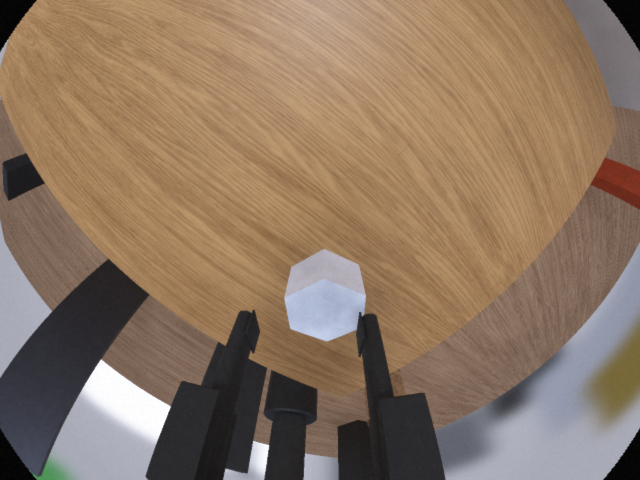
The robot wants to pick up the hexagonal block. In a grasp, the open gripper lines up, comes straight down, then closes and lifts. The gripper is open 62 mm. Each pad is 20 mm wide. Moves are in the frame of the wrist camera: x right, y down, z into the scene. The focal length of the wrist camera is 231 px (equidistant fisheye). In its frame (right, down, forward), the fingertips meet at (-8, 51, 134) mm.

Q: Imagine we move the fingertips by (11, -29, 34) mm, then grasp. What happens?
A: It's held firmly, and lifts cleanly.
